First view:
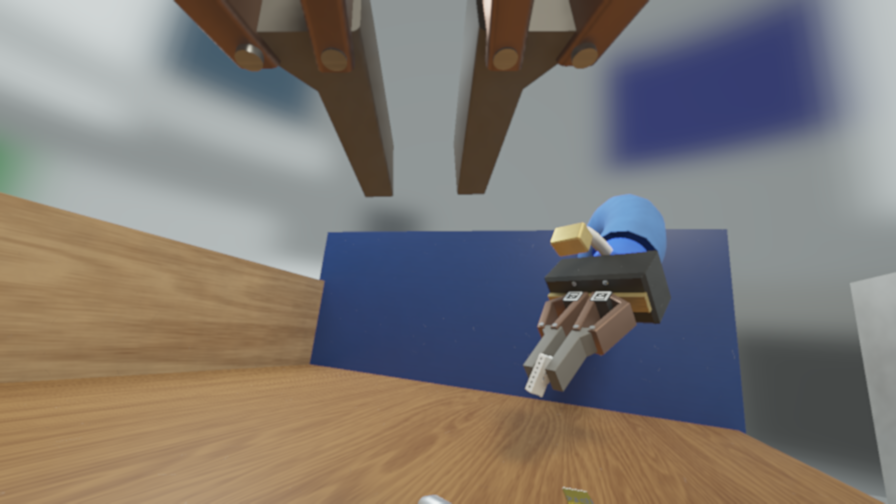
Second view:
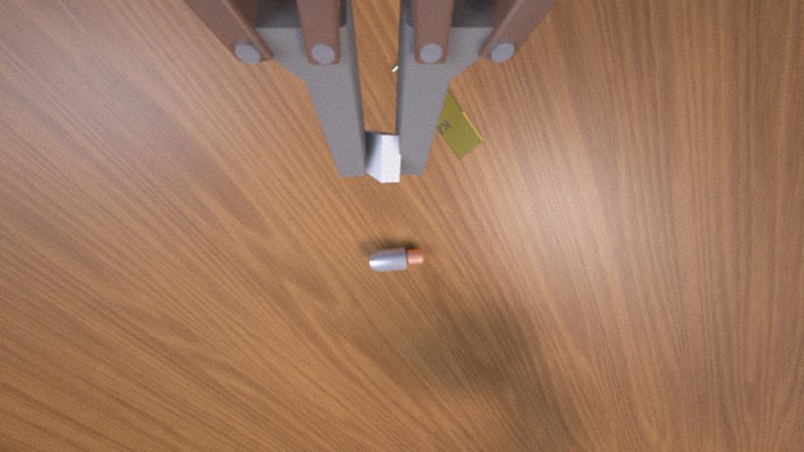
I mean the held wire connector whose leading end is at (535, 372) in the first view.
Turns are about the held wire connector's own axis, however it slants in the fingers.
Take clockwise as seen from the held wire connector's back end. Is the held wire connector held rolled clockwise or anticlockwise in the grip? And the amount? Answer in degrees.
Anticlockwise, 17.4°
